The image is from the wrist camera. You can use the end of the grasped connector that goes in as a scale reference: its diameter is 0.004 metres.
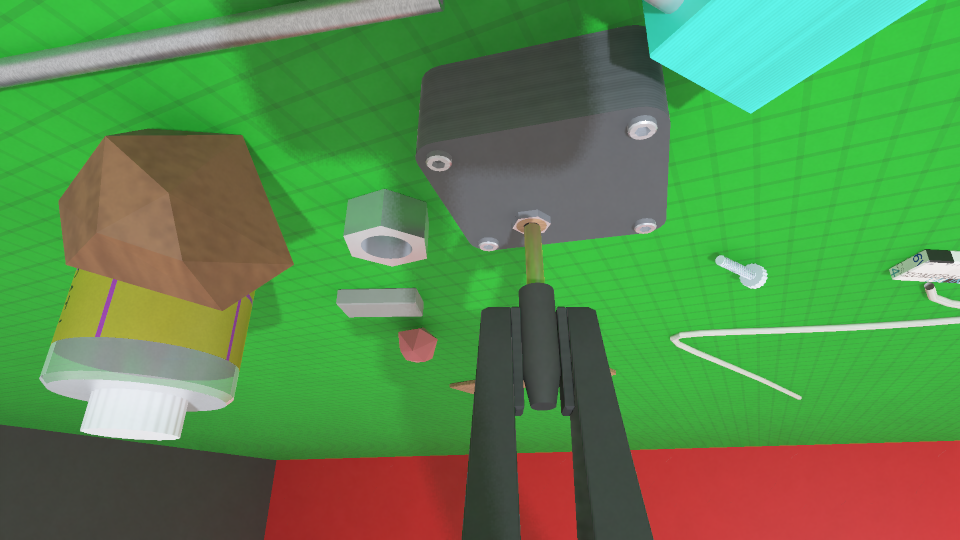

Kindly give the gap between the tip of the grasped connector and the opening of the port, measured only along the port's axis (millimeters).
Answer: 7.0 mm
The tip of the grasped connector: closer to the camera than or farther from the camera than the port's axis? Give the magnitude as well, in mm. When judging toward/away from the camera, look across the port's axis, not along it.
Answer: closer, 12.3 mm
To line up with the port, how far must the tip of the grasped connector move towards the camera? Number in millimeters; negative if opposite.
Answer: -12.3
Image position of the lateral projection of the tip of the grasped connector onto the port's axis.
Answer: (531, 249)
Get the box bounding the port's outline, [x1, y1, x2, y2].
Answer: [523, 222, 539, 229]
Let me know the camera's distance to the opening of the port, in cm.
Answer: 14.6 cm
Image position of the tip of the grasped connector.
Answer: (532, 226)
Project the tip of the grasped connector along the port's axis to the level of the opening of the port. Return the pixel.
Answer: (531, 201)
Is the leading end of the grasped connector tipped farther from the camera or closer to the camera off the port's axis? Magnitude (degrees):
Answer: farther, 8°
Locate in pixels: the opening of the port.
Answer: (531, 226)
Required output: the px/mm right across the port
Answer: 3.8
